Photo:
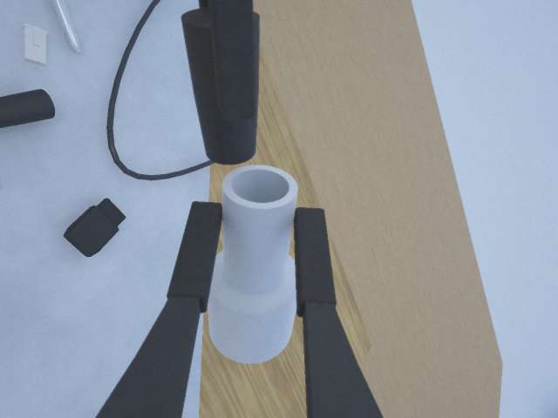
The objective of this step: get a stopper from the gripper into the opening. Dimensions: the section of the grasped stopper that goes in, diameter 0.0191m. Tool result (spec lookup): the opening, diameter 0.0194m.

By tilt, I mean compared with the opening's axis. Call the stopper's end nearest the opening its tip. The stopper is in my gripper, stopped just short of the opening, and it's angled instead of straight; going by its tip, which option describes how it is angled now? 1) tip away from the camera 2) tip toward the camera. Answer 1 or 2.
1

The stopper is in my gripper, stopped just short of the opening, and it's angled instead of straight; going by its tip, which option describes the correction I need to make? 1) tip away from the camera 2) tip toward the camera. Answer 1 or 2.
2

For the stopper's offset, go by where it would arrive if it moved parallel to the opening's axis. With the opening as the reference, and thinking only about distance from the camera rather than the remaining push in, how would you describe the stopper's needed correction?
Closer to the camera

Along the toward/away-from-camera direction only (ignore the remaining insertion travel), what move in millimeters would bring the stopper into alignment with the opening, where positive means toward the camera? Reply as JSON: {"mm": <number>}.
{"mm": 7.1}

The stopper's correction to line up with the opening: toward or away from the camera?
Toward

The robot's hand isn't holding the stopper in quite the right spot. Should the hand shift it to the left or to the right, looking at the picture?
It should shift it to the right.

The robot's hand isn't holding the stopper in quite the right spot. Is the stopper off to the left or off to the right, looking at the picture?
It's off to the left.

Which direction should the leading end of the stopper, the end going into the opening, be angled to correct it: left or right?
left
